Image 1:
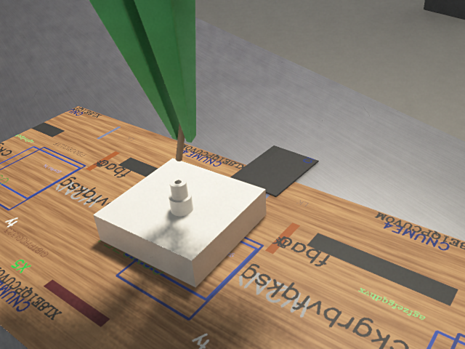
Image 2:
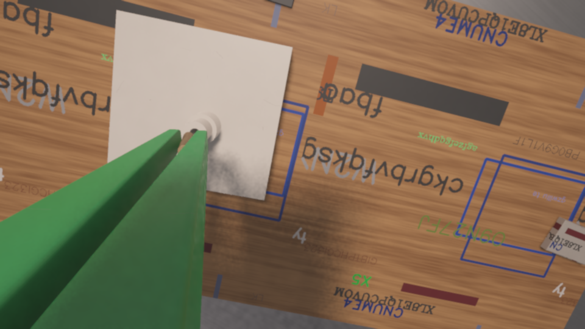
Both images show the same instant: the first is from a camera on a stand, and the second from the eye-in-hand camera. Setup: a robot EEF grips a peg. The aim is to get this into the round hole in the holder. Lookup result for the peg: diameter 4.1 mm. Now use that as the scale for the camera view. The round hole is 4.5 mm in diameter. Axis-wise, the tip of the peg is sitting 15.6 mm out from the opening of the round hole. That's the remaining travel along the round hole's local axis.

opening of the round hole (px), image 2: (194, 133)
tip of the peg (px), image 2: (188, 136)
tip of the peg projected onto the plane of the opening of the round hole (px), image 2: (199, 130)
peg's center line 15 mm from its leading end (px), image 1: (181, 139)
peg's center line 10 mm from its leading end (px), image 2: (187, 141)
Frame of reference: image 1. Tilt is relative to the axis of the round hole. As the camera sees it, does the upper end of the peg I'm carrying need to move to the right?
No
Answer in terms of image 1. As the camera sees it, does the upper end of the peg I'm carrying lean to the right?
Yes
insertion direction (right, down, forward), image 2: [-0.03, -0.25, 0.97]
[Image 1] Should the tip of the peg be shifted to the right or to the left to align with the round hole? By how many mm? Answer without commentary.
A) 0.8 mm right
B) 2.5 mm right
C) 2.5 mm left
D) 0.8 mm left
C
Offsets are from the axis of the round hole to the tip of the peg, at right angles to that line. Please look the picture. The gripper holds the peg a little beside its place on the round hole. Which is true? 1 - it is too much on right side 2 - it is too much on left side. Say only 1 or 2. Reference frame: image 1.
1
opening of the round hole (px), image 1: (178, 181)
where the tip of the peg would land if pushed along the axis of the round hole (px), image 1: (182, 181)
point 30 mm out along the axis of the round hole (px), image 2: (171, 149)
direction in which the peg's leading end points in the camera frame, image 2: [-0.26, -0.23, 0.94]
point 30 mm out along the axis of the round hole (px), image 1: (171, 139)
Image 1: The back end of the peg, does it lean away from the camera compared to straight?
No
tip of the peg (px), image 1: (178, 159)
